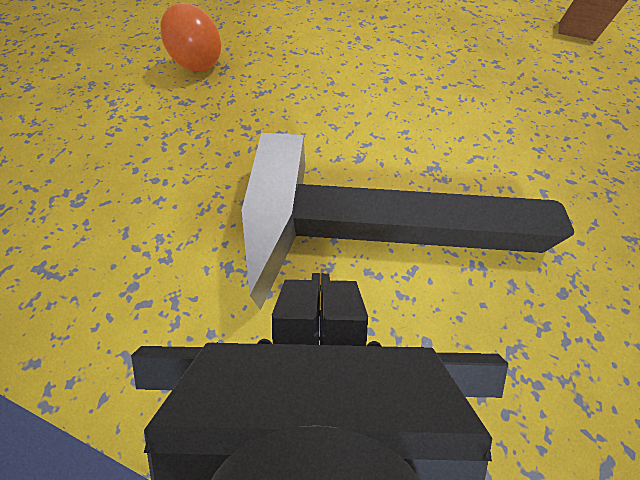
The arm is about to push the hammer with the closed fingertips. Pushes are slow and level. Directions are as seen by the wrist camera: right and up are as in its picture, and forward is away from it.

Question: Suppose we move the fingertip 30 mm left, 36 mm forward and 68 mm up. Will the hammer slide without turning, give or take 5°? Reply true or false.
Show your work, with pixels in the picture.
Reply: The push goes from [320, 292] to [276, 183].
In the picture, it goes mostly up.
The center of mass is at [288, 202].
The push's line passes through the center of mass.
Pushing up, through the center of mass, slides it with almost no turn.
Answer: true

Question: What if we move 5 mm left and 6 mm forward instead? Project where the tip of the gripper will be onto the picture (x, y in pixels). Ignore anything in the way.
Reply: [311, 290]

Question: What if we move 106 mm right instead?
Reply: [512, 292]

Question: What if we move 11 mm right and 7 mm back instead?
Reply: [340, 295]
